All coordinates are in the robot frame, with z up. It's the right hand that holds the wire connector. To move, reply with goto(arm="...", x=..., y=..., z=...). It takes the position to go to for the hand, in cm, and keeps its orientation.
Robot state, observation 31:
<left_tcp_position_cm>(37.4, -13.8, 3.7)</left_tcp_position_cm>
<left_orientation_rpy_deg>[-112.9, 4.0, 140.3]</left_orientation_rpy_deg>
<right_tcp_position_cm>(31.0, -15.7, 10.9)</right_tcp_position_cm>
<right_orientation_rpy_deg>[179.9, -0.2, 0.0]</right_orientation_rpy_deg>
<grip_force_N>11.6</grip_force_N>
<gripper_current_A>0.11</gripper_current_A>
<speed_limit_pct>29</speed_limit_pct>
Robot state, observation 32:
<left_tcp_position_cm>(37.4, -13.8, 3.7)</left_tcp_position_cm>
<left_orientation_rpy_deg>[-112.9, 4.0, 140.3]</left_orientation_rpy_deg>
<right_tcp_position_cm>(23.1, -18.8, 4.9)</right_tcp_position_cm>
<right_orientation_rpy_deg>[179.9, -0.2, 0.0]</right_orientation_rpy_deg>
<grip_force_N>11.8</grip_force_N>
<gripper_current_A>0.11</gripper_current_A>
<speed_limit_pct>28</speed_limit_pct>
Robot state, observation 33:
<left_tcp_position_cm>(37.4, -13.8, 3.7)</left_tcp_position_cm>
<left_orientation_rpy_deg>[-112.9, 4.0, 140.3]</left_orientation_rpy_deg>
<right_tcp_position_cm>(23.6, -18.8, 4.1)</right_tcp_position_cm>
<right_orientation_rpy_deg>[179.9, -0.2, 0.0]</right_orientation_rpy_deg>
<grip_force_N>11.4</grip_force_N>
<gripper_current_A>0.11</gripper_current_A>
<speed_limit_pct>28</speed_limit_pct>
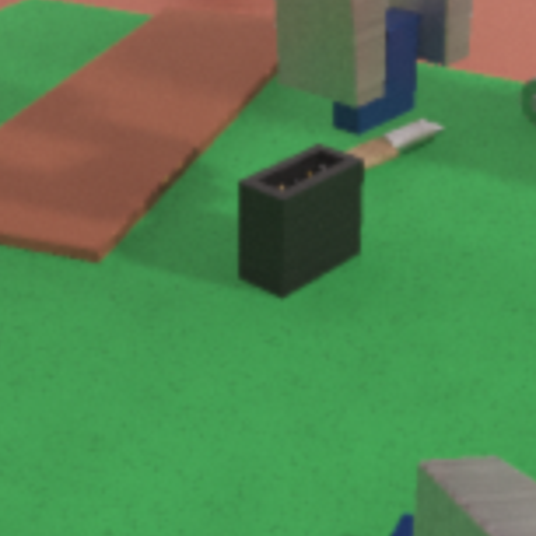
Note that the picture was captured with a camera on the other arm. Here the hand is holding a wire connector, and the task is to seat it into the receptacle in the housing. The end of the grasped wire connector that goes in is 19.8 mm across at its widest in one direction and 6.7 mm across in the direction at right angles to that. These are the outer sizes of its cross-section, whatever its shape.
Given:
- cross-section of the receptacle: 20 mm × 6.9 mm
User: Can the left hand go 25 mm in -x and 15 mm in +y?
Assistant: goto(arm="left", x=34.9, y=-12.3, z=3.7)
